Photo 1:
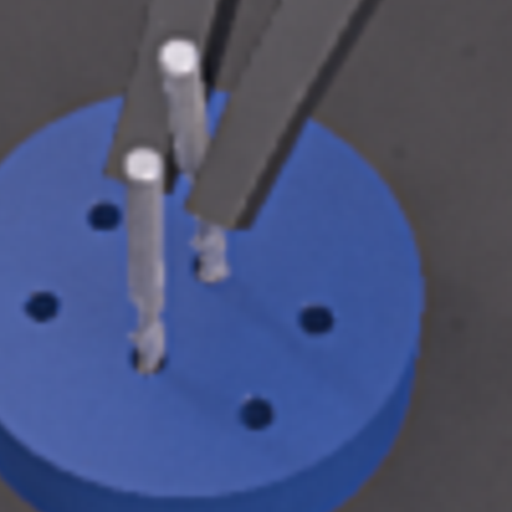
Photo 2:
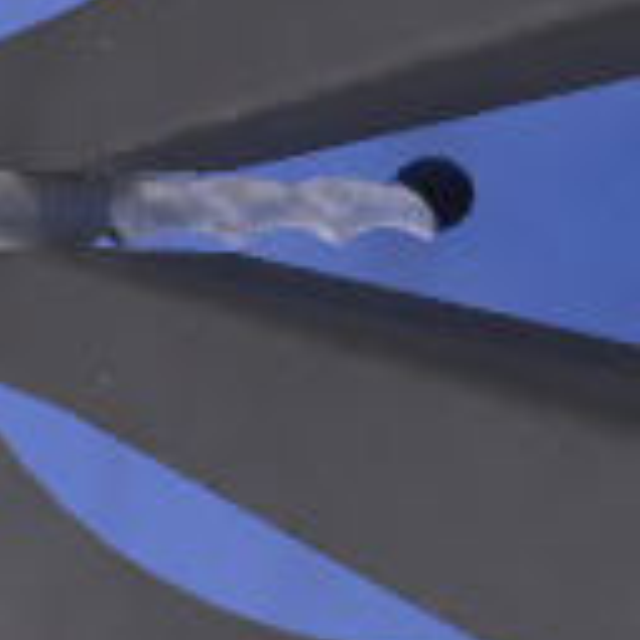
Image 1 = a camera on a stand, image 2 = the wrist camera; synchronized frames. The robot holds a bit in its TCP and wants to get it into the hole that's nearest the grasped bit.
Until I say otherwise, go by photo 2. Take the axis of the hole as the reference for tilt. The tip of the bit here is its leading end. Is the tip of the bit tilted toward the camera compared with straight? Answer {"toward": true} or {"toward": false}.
{"toward": true}
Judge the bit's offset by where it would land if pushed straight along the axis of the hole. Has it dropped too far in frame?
Yes
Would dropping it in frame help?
No
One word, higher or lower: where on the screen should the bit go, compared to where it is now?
higher
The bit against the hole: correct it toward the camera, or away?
toward the camera
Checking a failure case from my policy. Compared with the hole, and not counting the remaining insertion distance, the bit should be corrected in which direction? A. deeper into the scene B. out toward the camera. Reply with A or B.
B
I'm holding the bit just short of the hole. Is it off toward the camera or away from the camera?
It's off away from the camera.
